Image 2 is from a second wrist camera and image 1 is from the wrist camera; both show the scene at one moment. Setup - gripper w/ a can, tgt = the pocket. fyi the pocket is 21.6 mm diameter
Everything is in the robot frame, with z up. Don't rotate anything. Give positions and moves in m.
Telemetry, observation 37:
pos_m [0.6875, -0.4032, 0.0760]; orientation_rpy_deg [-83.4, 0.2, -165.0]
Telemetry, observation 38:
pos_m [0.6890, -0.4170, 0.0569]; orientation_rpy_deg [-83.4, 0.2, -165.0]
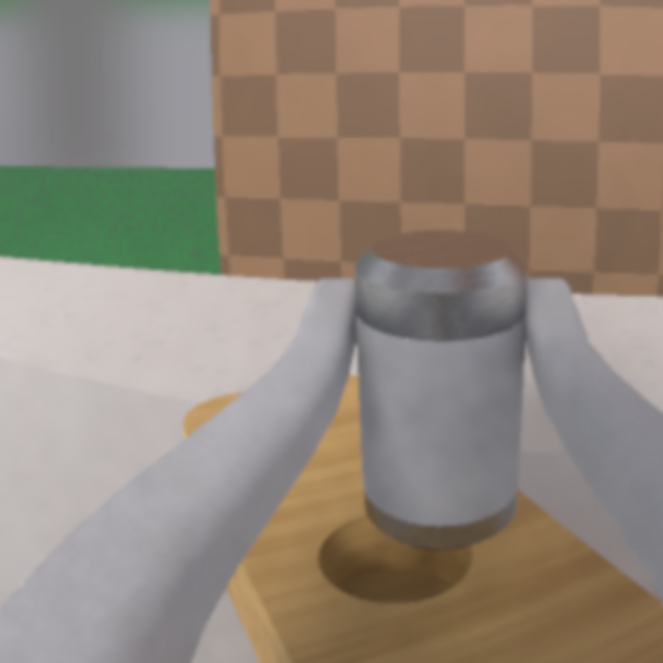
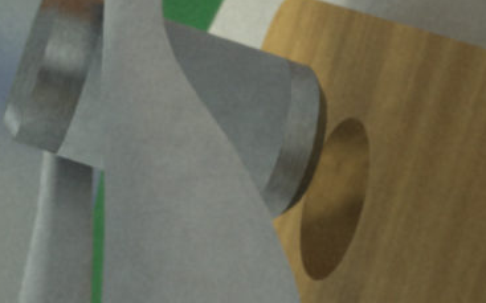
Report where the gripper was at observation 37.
[0.6875, -0.4032, 0.0760]
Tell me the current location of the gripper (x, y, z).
[0.6890, -0.4170, 0.0569]
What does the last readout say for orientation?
[-83.4, 0.2, -165.0]
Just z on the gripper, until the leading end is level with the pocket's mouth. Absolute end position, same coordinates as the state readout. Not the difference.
[0.6890, -0.4170, 0.0496]
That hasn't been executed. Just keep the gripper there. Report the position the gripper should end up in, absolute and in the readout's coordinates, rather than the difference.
[0.6890, -0.4170, 0.0569]
